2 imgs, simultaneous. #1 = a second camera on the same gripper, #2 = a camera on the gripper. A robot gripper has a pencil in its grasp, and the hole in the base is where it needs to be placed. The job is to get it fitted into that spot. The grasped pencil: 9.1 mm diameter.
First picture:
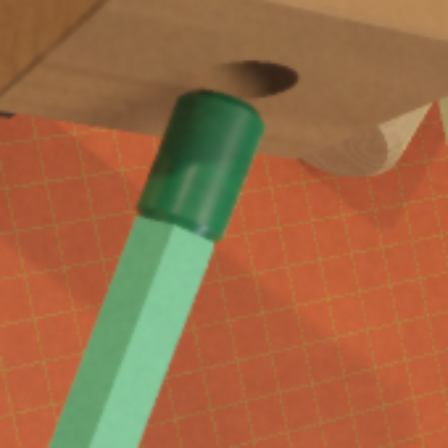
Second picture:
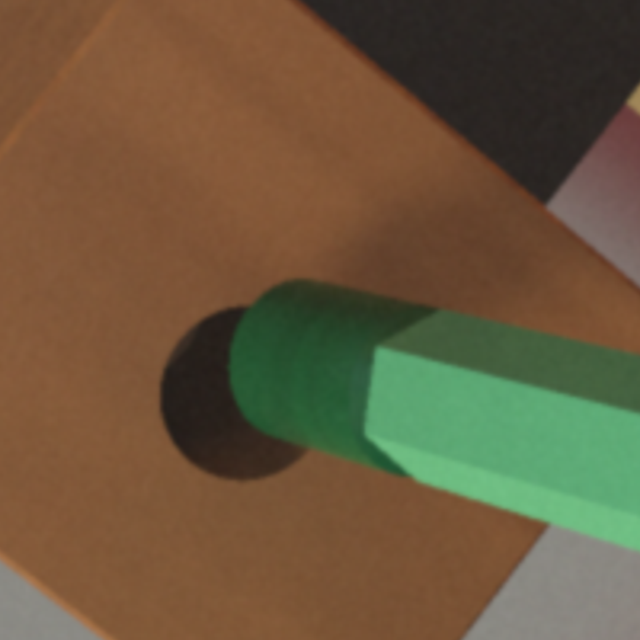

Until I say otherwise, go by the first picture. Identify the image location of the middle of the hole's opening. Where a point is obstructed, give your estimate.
(244, 81)

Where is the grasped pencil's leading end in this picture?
(224, 104)

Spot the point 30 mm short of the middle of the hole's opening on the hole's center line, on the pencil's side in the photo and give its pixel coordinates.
(236, 394)

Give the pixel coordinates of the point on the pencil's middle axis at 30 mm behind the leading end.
(115, 390)

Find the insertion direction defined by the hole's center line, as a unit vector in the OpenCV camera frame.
[0.04, -1.00, 0.07]

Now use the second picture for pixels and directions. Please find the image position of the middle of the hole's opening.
(246, 393)

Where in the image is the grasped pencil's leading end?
(287, 355)

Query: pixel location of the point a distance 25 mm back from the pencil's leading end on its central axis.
(570, 433)

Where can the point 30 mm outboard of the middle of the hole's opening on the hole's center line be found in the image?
(398, 509)

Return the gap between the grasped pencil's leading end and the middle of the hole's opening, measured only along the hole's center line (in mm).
1 mm

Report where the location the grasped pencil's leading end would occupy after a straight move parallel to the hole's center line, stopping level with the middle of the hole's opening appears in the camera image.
(281, 352)

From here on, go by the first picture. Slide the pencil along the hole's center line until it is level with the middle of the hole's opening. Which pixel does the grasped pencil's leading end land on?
(225, 91)

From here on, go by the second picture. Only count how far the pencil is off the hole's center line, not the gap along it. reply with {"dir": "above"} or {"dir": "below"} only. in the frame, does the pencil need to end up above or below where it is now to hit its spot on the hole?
{"dir": "below"}

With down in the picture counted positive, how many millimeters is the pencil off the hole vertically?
-2 mm

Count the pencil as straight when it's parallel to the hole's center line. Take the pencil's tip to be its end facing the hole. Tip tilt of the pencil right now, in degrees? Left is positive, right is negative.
+19°

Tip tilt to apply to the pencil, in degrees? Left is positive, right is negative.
-19°

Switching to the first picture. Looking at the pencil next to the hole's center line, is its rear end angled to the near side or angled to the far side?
far side

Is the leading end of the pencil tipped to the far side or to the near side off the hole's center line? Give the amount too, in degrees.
near side, 2°
